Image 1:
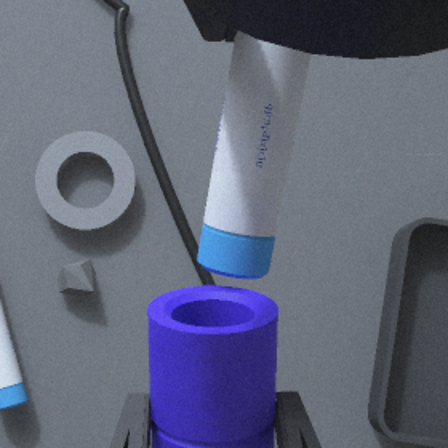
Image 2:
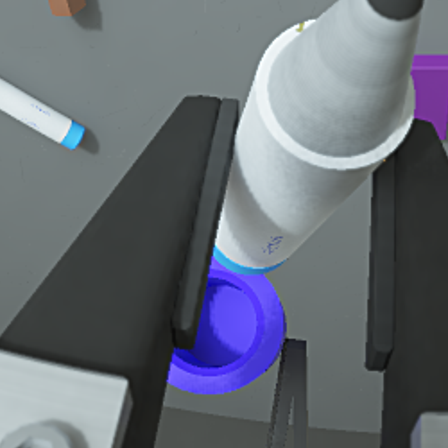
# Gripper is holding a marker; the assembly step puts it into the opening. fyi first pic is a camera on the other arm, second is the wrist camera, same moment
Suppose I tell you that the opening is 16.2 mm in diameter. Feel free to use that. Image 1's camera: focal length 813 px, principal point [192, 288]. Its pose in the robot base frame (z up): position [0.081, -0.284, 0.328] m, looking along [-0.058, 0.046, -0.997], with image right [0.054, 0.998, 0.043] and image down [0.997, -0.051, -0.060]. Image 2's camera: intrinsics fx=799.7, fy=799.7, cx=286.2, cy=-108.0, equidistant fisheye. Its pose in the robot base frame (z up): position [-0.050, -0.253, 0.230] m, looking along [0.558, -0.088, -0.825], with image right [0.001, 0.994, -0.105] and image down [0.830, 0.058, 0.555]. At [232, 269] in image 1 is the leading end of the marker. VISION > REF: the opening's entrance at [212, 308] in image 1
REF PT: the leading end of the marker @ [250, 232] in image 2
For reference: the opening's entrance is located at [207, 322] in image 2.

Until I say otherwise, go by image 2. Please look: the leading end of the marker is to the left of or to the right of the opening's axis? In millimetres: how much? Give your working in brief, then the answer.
Leading end at [250, 232], opening at [207, 322]
Gap along the axis ≈ 2.0 mm
Pushed straight in, it lands at [250, 234]
Its miss has a component of 41.4 px to the right
Scale that way ≈ 5.93 px/mm
Offset = 41.4 / 5.93 = 7.0 mm
So: Right, 7.0 mm
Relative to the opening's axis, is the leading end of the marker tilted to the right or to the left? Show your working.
Leading end at [250, 232]
50 mm back along its center line: [304, 144]
If it were straight, that would be at [221, 169]
The difference has a component of 82.3 px to the right
At about 9.07 px/mm, that's 82.3 / 9.07 = 9.1 mm
Its tail end leans asin(9.1 / 50) = 10° that way, so its leading end points to the left
So: Left
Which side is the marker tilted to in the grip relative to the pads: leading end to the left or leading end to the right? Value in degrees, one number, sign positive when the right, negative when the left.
-9
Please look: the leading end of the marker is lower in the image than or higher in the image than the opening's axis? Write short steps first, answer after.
Leading end at [250, 232], opening at [207, 322]
Gap along the axis ≈ 2.0 mm
Pushed straight in, it lands at [250, 234]
Its miss has a component of 89.4 px toward the top of the picture
Scale that way ≈ 5.71 px/mm
Offset = 89.4 / 5.71 = 15.7 mm
So: Higher
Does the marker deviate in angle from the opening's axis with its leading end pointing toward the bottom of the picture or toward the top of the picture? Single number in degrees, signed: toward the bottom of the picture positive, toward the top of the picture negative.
+4
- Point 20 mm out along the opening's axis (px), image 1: [212, 206]
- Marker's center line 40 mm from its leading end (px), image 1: [267, 75]
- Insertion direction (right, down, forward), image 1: [0.01, 0.94, 0.35]
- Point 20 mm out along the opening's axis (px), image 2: [192, 318]
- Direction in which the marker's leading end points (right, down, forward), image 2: [-0.16, 0.58, 0.80]
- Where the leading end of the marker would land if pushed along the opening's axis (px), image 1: [231, 278]
